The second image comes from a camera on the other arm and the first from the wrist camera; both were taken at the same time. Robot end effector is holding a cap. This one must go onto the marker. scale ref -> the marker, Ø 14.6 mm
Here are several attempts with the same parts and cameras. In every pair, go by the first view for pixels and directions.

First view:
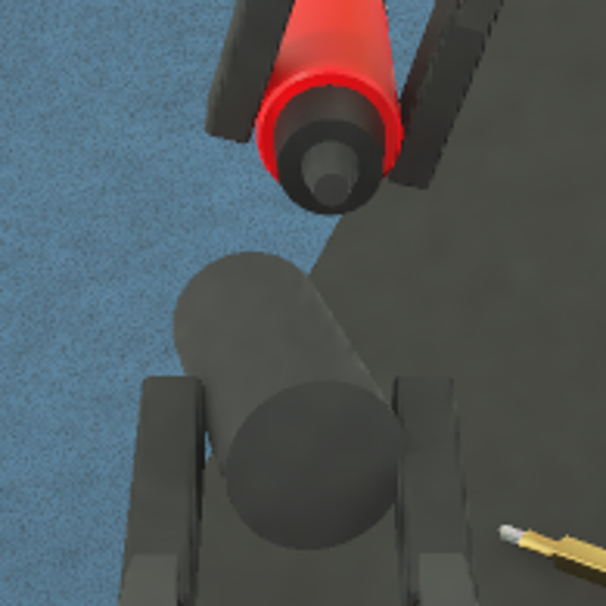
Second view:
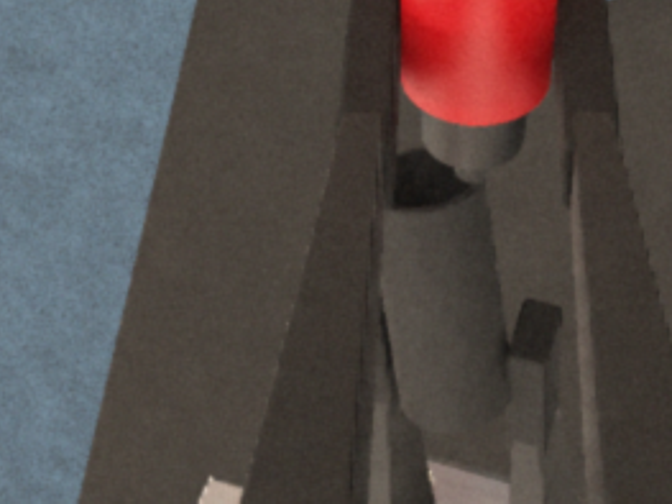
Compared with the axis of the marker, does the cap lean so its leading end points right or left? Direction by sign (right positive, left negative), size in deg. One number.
-11.4
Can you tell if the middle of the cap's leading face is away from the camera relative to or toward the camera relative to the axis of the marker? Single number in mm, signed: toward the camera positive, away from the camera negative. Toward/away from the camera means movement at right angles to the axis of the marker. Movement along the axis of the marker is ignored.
-10.6
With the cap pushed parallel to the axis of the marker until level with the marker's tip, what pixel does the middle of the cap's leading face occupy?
(250, 267)
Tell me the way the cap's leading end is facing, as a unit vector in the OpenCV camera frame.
[-0.21, -0.31, 0.93]

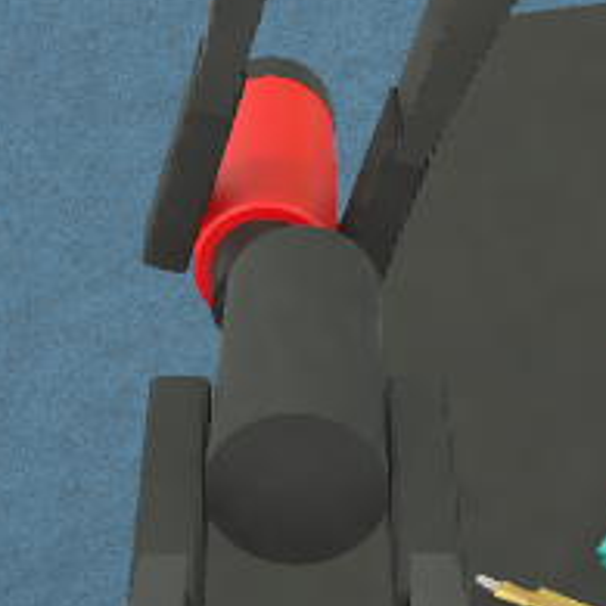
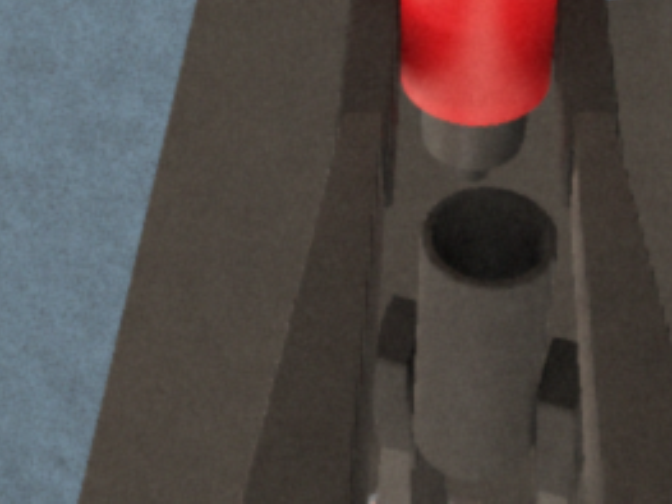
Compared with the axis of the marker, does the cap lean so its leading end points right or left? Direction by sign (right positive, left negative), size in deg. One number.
1.3
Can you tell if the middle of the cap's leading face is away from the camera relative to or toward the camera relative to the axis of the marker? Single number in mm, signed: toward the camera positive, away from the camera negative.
7.4
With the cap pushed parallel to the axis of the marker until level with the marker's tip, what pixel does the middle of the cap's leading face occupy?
(303, 278)
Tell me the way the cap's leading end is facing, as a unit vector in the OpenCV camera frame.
[0.02, -0.47, 0.88]
